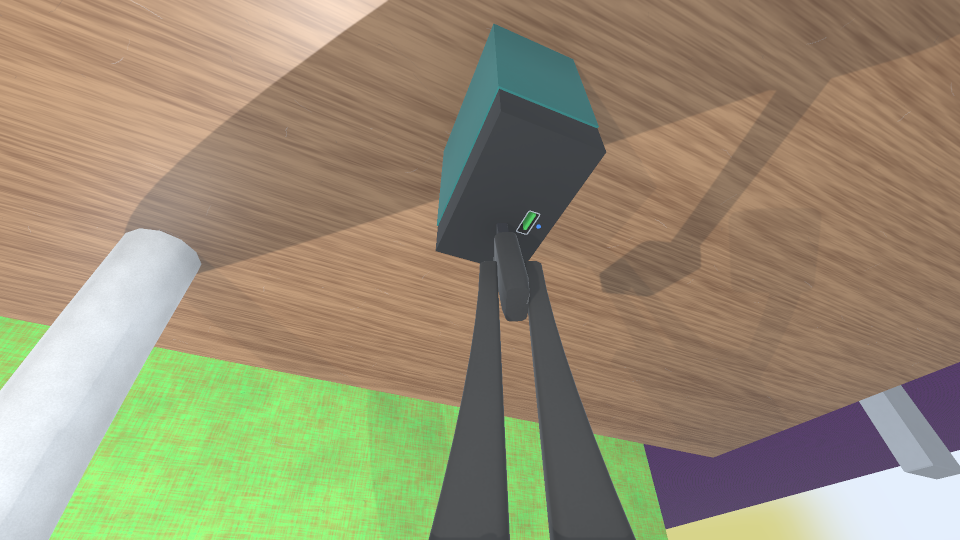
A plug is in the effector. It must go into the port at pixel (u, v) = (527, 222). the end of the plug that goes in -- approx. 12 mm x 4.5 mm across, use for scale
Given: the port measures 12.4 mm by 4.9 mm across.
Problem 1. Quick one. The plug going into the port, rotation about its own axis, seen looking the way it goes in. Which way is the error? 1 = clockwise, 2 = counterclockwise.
2
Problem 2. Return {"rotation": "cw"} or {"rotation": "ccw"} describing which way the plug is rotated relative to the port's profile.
{"rotation": "ccw"}
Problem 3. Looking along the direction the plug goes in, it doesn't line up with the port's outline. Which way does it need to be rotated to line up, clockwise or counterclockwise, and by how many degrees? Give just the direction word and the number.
clockwise 22
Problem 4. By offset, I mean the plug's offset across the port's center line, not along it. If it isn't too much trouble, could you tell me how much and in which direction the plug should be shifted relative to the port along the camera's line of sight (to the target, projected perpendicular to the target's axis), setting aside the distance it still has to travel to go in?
3.1 mm toward the camera
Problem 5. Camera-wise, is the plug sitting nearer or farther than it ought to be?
farther
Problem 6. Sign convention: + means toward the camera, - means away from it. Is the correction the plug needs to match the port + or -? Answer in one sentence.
The correction is +.
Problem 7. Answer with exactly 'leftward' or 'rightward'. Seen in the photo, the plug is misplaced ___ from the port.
leftward
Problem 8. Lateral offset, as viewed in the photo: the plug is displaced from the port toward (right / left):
Left
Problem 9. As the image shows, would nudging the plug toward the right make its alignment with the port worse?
No
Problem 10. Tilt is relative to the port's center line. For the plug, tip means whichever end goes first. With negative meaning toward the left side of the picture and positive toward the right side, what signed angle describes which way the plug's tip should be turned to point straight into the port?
+6°
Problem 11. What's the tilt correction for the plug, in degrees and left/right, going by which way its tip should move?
6° right
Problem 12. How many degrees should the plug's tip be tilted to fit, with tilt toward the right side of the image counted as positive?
6°
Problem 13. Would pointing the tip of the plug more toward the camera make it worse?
No
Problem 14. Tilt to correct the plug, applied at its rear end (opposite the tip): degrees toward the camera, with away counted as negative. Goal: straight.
-9°
